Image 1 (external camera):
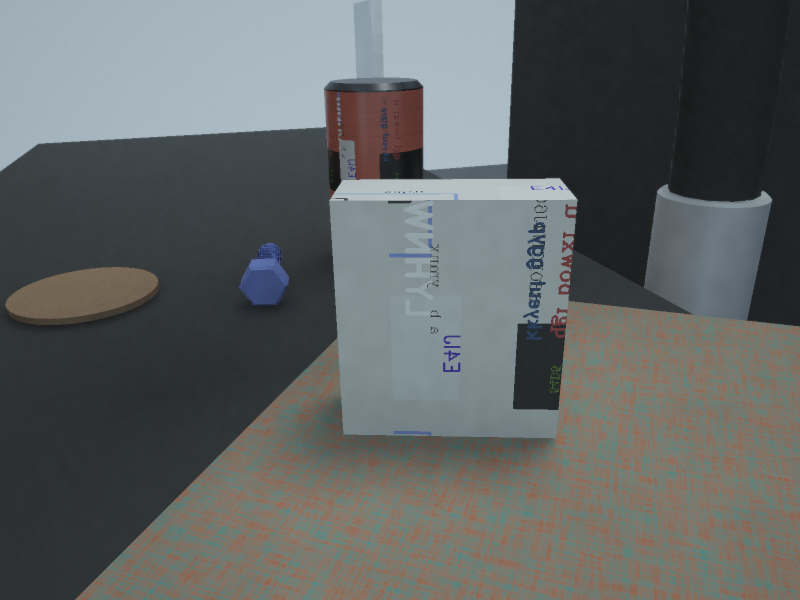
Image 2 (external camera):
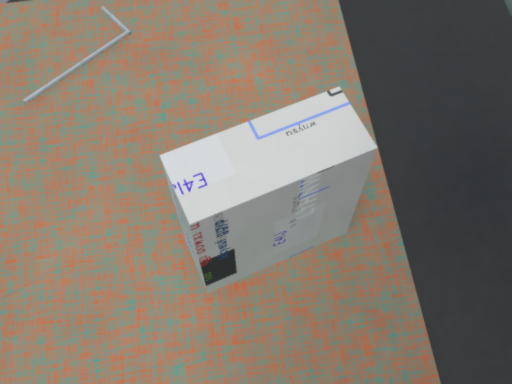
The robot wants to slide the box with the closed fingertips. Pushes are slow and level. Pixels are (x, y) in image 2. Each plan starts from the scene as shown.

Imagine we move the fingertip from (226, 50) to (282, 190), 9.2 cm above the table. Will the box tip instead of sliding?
Yes.

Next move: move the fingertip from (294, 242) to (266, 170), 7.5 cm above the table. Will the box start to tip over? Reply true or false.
true
